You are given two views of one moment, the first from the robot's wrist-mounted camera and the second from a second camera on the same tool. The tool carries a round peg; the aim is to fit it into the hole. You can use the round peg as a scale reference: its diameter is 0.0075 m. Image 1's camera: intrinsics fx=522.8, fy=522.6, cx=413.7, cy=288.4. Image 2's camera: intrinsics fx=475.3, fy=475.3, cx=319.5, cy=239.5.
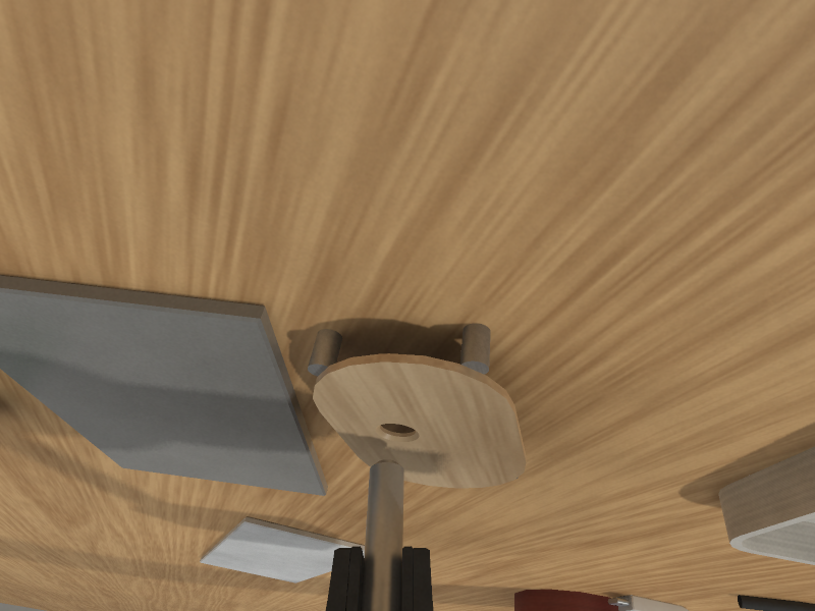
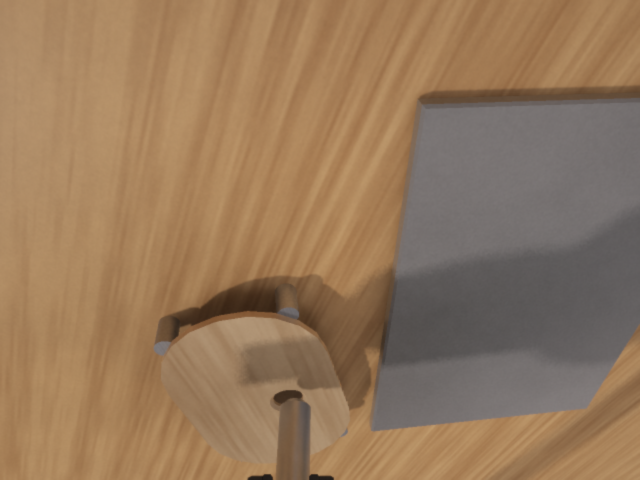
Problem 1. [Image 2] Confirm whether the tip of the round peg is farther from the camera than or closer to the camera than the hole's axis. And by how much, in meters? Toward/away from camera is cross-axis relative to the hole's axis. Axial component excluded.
0.0062 m closer

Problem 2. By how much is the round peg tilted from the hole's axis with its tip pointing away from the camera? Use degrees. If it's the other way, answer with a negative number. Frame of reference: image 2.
-7

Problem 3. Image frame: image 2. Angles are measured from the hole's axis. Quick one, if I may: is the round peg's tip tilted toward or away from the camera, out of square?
Toward
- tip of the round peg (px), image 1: (387, 464)
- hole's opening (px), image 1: (397, 433)
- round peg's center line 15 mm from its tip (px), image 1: (384, 536)
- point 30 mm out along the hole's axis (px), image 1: (372, 592)
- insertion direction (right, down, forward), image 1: [0.13, -0.78, 0.61]
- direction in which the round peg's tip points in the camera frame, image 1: [0.00, -0.71, 0.71]
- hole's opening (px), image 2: (288, 401)
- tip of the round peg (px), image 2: (295, 402)
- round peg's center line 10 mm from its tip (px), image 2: (294, 444)
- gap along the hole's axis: 0.0049 m
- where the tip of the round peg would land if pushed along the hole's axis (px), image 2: (293, 385)
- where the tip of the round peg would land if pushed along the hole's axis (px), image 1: (390, 443)

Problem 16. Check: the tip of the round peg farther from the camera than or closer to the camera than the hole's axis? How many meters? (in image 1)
0.0064 m farther

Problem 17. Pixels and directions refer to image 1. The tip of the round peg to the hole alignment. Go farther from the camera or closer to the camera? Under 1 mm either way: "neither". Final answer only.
closer

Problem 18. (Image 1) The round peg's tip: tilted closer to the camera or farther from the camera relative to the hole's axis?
farther

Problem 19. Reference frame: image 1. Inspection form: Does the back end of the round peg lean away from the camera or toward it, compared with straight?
The back end leans 8° toward the camera.
